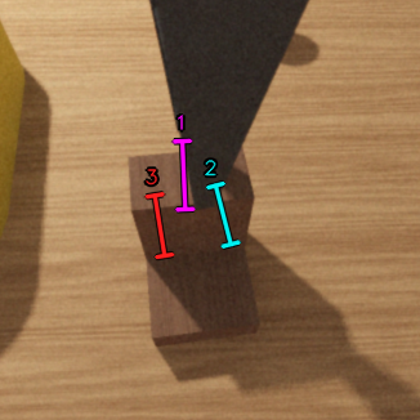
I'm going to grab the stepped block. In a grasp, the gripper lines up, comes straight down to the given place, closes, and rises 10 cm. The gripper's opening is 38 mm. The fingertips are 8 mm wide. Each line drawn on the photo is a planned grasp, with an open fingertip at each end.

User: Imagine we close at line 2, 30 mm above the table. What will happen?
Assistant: It's held firmly, and lifts cleanly.
